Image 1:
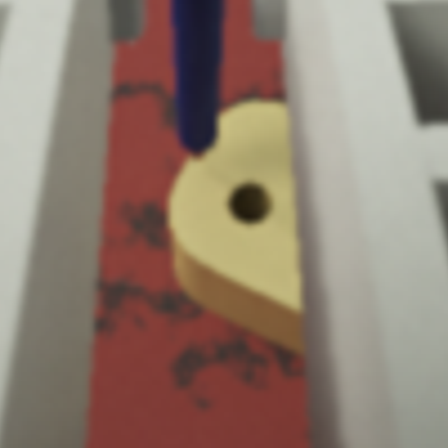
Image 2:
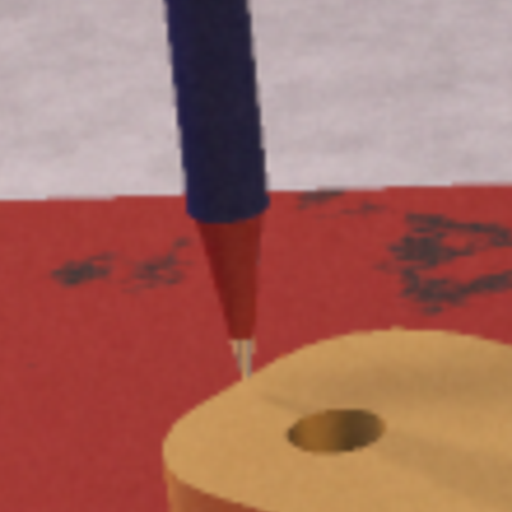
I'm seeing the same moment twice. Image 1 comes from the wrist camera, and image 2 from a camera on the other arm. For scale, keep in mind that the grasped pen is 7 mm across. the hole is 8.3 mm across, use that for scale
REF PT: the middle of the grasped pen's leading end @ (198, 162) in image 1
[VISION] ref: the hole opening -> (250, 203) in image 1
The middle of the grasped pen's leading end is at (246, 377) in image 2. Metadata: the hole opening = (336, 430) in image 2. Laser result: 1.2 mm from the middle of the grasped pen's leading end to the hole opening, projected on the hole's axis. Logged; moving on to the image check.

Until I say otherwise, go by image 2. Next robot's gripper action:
Move the grasped pen 0.007 m right and 0.010 m closer to the camera. Then slide it straight in.

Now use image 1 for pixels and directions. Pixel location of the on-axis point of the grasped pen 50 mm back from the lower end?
(198, 55)

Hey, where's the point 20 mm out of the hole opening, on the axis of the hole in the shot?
(255, 172)

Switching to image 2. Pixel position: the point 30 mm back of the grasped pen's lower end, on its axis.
(211, 48)

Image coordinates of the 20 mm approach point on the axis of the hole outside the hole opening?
(314, 208)

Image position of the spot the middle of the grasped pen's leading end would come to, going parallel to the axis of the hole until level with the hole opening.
(247, 390)

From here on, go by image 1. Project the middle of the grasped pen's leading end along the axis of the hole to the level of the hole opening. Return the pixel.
(198, 164)
